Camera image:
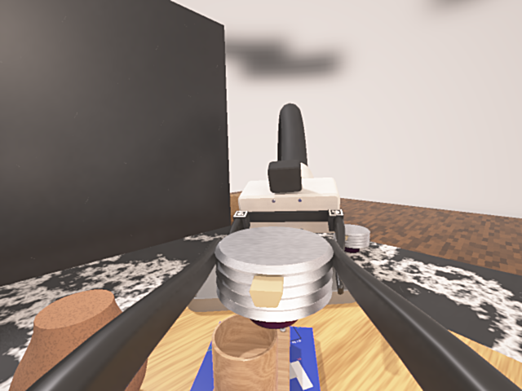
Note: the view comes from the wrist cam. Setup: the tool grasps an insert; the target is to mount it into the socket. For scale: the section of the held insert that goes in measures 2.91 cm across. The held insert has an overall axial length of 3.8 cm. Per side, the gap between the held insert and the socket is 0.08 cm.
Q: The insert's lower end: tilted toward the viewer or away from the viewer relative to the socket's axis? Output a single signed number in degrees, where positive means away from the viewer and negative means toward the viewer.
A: 0.0
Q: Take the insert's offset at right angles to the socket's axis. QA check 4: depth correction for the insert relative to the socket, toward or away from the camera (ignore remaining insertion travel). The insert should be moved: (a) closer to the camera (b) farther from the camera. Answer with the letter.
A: a
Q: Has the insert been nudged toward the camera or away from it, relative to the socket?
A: Away from it
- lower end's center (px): (273, 310)
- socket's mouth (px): (244, 333)
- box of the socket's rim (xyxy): [214, 313, 274, 357]
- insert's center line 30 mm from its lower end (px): (273, 256)
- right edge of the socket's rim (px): (274, 332)
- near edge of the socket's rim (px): (243, 357)
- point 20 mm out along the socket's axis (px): (243, 297)
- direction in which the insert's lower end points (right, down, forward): [0.01, 0.99, 0.15]
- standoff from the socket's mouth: 9.3 mm
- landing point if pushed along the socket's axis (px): (273, 326)
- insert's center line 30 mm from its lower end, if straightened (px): (273, 256)
